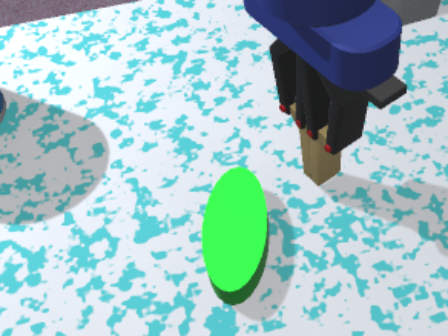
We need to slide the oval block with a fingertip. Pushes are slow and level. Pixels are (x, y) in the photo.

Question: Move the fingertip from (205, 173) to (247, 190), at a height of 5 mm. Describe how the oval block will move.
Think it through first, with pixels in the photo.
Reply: In the photo, it goes mostly right.
The center of mass is at (236, 232).
The push's line passes above the center of mass.
Pushing right, above the center of mass, turns it clockwise.
Answer: It slides, and turns clockwise by about 20° (seen from above).
